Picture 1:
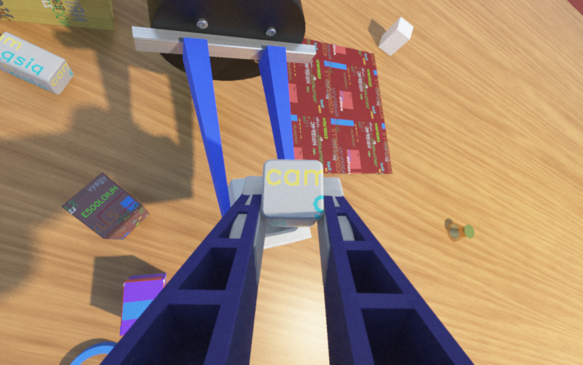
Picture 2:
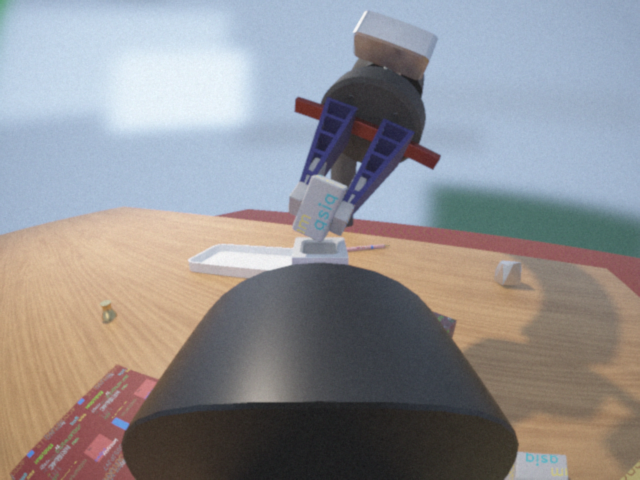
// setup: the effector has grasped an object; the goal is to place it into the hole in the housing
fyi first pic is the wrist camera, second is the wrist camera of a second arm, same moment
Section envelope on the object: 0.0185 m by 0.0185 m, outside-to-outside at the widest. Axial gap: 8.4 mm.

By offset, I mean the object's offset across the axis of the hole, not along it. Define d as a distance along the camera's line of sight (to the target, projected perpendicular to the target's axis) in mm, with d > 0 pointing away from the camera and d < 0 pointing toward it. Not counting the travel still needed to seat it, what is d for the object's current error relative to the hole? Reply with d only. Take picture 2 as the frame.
0.9

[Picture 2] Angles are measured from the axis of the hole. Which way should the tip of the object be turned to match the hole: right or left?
Right

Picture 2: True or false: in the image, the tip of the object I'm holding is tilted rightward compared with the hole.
False

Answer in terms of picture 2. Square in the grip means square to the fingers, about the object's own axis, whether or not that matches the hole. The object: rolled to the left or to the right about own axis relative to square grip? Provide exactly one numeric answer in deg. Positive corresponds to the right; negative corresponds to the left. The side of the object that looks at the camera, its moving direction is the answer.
0

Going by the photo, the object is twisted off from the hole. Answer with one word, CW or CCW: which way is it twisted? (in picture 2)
CW

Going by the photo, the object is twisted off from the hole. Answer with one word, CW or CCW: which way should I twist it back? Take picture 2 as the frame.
CCW

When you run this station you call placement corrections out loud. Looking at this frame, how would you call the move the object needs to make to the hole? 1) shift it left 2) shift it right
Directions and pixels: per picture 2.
2

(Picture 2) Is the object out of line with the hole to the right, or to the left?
left
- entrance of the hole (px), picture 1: (272, 208)
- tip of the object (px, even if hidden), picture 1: (292, 204)
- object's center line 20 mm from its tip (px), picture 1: (292, 195)
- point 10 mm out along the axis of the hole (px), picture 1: (280, 203)
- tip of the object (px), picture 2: (309, 232)
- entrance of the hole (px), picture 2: (320, 246)
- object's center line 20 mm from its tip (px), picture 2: (323, 200)
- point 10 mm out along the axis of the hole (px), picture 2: (320, 229)
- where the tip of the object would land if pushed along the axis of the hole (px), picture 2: (310, 245)
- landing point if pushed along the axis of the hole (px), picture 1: (285, 208)
